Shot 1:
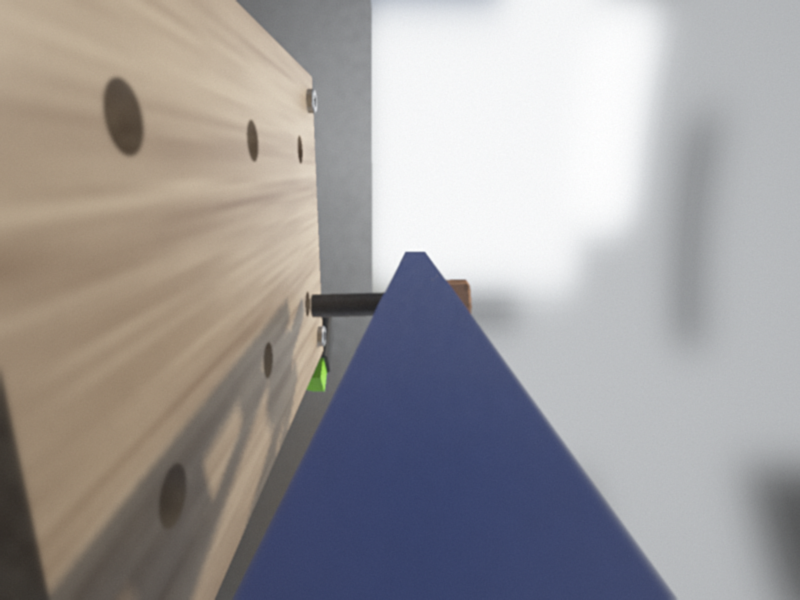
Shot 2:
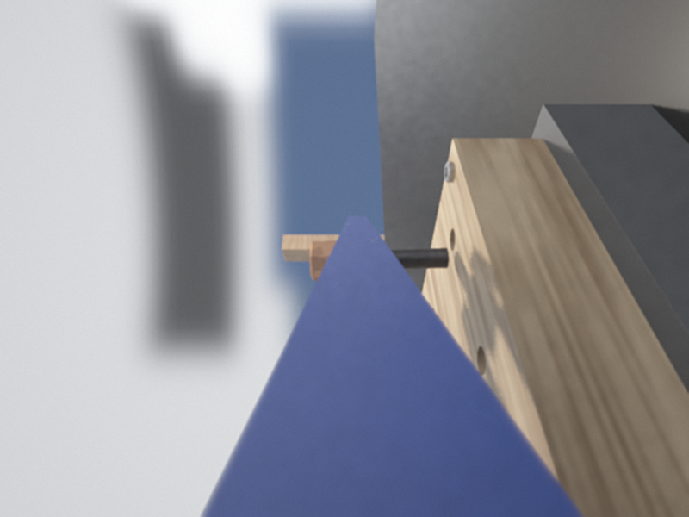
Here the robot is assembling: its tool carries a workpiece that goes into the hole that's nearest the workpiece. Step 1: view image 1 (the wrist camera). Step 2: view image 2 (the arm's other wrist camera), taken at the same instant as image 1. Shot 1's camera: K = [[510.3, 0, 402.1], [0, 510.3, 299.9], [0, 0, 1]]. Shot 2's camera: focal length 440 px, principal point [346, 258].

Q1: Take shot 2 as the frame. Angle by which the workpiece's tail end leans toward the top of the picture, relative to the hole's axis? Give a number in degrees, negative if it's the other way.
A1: -1

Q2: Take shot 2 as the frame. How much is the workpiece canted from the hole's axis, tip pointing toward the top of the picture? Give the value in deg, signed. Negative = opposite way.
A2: 1

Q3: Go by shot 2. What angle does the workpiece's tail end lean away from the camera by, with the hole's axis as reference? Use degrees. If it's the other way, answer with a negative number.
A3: 1

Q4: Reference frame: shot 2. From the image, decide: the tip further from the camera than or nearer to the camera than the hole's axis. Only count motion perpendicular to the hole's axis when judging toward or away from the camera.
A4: nearer

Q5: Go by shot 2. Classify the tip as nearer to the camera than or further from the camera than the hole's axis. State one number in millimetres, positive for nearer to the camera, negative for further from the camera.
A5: 2.9

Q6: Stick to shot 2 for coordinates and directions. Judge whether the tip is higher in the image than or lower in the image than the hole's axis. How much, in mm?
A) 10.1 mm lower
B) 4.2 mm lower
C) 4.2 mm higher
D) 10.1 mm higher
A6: B
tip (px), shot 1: [312, 306]
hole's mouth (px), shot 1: [307, 304]
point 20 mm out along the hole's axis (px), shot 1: [404, 304]
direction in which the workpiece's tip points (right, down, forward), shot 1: [-1.00, 0.03, 0.01]
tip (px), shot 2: [446, 257]
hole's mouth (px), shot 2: [452, 239]
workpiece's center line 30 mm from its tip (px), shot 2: [314, 261]
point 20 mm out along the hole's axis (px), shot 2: [366, 239]
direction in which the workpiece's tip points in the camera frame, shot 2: [1.00, -0.03, -0.02]
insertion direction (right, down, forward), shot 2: [1.00, 0.00, 0.00]
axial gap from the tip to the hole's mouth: 1.9 mm
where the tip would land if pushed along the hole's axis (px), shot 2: [455, 257]
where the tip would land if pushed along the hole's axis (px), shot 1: [302, 306]
